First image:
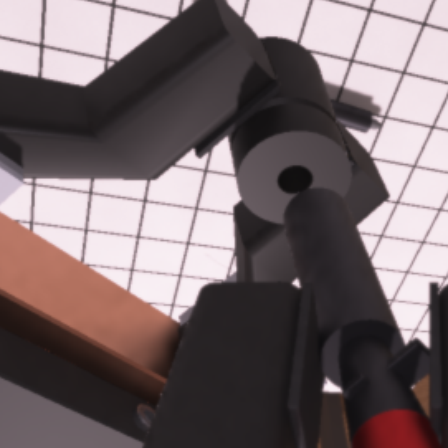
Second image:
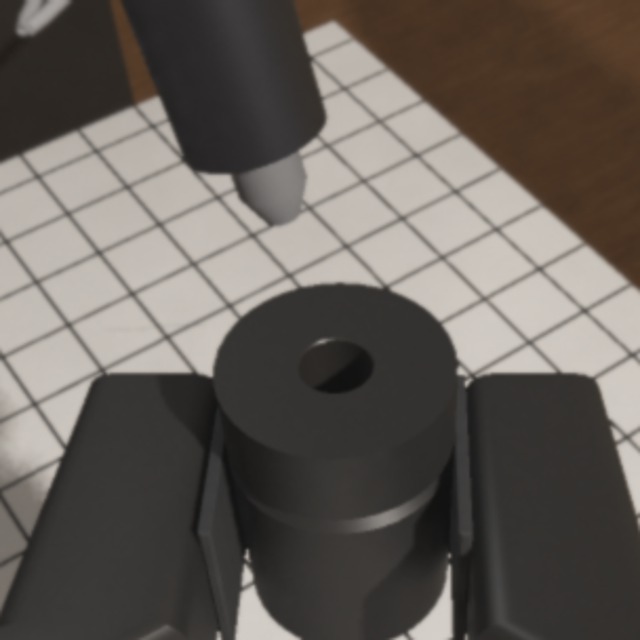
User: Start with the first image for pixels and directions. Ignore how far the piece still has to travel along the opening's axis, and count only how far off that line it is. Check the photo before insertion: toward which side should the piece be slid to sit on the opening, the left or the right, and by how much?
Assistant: The left, 1.3 mm
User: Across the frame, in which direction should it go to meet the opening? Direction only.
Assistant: left
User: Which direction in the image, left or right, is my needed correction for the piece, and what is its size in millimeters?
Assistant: Left, 1.3 mm
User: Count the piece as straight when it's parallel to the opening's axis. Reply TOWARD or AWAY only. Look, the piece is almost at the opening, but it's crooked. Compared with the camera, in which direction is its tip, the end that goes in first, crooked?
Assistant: AWAY
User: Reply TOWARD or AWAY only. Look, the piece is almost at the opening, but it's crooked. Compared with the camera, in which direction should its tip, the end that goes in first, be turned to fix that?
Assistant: TOWARD
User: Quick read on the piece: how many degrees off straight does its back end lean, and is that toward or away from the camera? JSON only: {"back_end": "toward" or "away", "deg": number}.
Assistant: {"back_end": "toward", "deg": 16}
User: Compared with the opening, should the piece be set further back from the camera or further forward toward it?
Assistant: Further back
